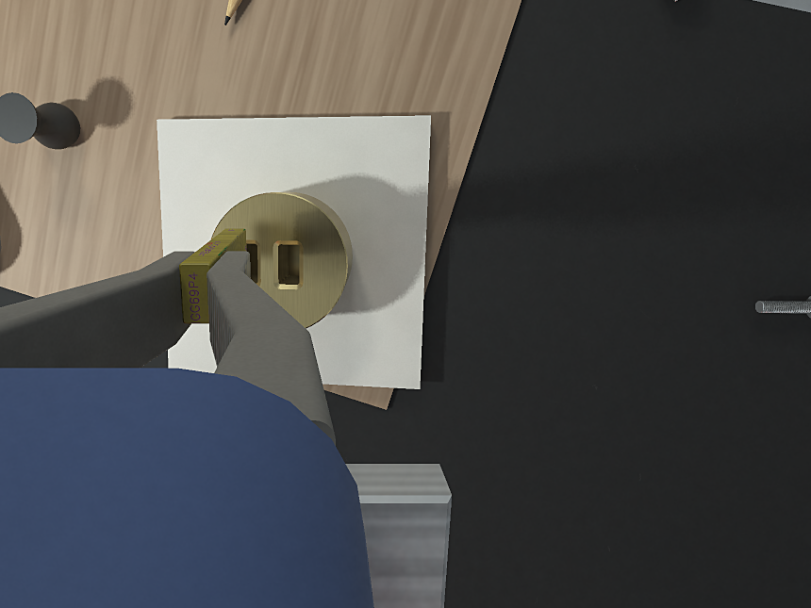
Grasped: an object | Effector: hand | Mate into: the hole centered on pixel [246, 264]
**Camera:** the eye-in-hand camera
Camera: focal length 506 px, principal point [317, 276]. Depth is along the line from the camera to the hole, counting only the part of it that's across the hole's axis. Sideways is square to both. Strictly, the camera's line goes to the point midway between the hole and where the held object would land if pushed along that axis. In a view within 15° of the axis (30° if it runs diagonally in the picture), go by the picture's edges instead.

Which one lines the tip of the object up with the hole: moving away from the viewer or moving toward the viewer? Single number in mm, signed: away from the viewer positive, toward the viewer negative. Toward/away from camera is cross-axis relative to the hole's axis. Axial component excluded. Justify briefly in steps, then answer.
Tip at [235, 249], hole at [246, 264]
Gap along the axis ≈ 22.0 mm
Pushed straight in, it lands at [249, 243]
Its miss has a component of 12.0 px toward the viewer
Scale that way ≈ 2.08 px/mm
Offset = 12.0 / 2.08 = 5.8 mm
Answer: 5.8
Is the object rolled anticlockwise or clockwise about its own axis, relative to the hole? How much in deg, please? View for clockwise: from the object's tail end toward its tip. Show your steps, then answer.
Across its tip, its midline runs from [226, 249] to [245, 249]
Matched to the hole, that would run from [226, 249] to [245, 249]
So it's rolled about 0°
Answer: 0°
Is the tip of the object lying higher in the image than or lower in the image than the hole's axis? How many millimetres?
7.8 mm higher
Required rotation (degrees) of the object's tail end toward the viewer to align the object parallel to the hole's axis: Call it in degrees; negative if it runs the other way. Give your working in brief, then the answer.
Tip at [235, 249]
50 mm back along its center line: [211, 277]
If it were straight, that would be at [190, 267]
The difference has a component of 13.8 px toward the viewer
At about 2.93 px/mm, that's 13.8 / 2.93 = 4.7 mm
Its tail end leans asin(4.7 / 50) = 5° that way, so its tip points away from the viewer
Answer: -5
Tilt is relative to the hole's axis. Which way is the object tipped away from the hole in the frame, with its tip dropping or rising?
rising
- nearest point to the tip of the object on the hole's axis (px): [232, 271]
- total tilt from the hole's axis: 9°
